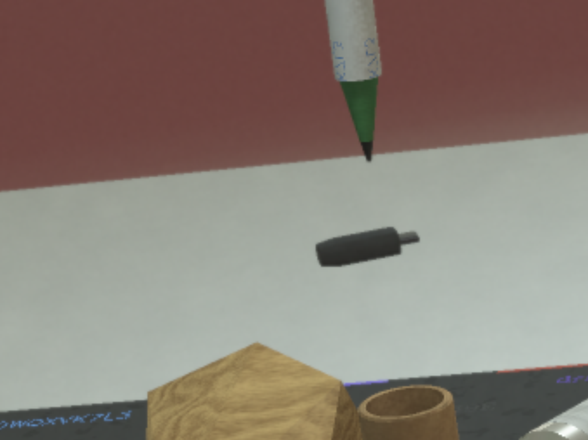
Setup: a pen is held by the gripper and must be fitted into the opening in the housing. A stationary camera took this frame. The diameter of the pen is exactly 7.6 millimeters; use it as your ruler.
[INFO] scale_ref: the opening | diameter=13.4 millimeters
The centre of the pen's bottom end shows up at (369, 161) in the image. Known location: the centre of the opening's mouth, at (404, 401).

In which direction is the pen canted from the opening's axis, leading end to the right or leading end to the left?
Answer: Left

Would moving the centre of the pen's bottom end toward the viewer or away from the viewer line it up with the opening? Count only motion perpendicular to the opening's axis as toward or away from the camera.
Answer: Toward

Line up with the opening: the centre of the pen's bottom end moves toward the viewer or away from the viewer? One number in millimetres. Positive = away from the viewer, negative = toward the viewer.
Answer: -7.1
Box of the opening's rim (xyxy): [365, 387, 444, 416]
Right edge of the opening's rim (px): (444, 395)
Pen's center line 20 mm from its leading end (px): (353, 40)
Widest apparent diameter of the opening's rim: 79 px
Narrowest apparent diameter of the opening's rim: 27 px
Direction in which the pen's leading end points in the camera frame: [0.10, 0.92, 0.38]
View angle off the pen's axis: 77°
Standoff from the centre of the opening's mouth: 40.0 mm
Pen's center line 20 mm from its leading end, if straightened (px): (350, 40)
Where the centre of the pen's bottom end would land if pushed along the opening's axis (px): (404, 387)
